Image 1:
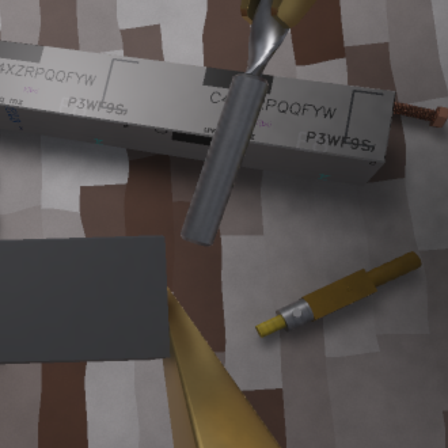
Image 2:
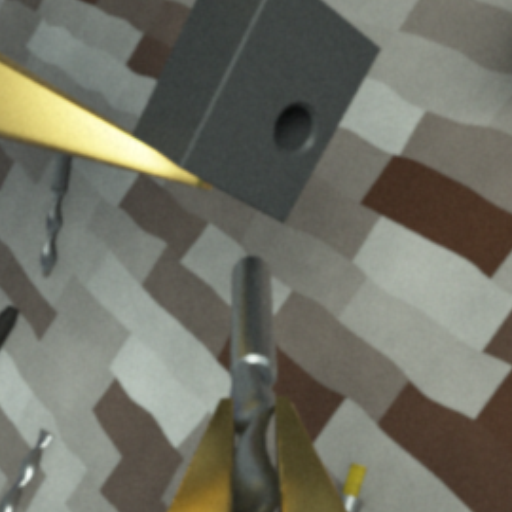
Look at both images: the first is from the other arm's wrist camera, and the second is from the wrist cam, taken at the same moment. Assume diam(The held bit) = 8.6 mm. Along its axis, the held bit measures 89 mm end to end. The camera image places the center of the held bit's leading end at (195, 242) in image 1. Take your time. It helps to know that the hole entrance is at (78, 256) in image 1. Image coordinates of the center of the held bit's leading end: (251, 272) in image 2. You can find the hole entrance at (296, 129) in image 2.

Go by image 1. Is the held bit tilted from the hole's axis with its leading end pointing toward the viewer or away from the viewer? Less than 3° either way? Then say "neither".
away

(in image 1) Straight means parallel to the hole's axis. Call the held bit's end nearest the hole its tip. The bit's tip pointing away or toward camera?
away

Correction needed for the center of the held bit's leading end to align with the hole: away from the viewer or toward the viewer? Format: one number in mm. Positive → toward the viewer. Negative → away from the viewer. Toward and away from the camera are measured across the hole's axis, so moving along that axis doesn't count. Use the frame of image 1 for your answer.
8.5

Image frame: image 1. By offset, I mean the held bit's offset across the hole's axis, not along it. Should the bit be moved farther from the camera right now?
No

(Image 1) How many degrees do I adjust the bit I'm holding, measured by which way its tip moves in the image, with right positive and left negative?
19.7°

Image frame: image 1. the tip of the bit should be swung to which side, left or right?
right
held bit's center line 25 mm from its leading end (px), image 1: (229, 143)
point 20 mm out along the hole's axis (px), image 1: (76, 177)
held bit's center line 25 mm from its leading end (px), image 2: (252, 332)
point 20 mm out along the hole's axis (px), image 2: (350, 156)
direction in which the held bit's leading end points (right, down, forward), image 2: [0.01, -0.63, 0.77]
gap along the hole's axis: 3.8 mm
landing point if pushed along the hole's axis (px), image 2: (243, 265)
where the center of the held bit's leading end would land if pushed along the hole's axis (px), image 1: (196, 257)
